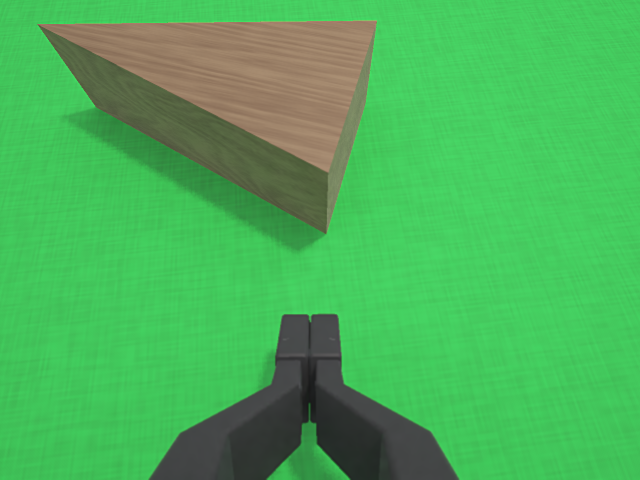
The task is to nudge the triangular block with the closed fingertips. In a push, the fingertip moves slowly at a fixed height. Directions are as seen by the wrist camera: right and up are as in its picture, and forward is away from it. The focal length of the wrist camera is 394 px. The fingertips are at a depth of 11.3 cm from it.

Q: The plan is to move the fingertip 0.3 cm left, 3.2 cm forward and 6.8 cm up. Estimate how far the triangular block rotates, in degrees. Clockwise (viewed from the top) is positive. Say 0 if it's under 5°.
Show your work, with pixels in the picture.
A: The push goes from (310, 345) to (304, 137).
In the picture, it goes mostly up.
The center of mass is at (251, 109). Projected to the push's height, it's at (253, 115).
The push's line passes right of the center of mass.
Pushing up, right of the center of mass, turns it counterclockwise.
Answer: -26

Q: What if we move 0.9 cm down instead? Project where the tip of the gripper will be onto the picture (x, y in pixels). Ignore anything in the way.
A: (312, 377)

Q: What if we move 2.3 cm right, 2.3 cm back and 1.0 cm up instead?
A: (407, 328)
